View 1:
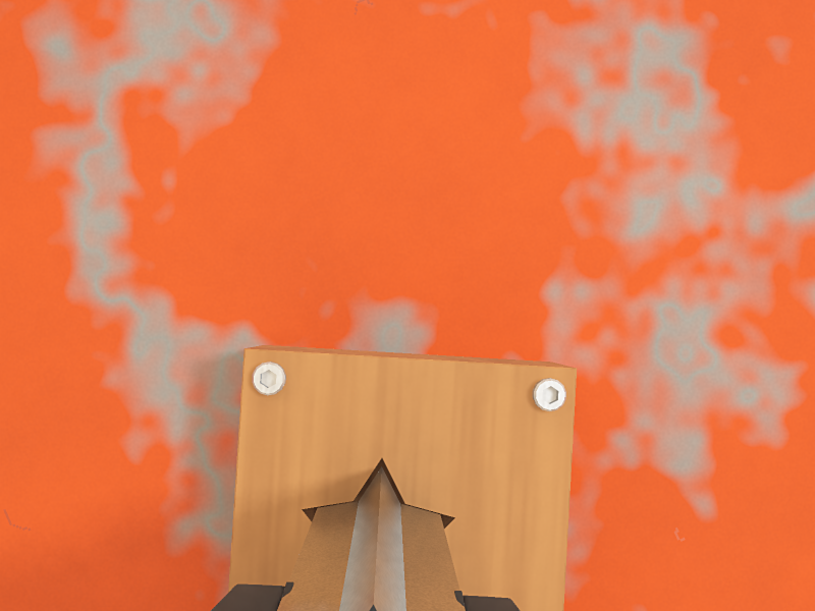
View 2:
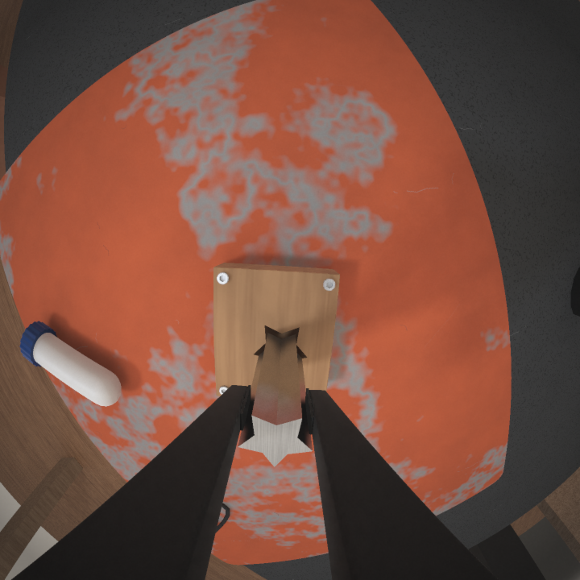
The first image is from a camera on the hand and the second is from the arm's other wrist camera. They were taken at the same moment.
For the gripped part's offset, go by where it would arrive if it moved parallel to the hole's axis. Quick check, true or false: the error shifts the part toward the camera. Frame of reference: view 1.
True
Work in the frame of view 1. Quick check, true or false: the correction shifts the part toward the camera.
False
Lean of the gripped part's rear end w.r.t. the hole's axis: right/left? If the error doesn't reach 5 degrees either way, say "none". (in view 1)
none
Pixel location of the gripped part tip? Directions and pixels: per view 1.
[377, 531]
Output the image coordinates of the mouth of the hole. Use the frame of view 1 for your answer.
[377, 538]
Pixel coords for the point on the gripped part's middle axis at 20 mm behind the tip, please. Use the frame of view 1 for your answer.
[375, 564]
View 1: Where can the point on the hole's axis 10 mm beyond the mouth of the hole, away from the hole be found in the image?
[376, 554]
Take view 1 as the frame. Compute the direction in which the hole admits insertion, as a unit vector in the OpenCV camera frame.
[-0.02, 0.02, 1.00]
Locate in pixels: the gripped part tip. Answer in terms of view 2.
[280, 350]
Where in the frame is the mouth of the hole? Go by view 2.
[280, 348]
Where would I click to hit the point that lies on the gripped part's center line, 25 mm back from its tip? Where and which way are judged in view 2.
[279, 372]
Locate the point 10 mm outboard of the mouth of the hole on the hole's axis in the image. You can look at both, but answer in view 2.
[280, 355]
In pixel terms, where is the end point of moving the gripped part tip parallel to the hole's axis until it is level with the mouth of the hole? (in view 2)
[280, 350]
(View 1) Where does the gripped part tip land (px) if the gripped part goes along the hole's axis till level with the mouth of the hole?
[377, 531]
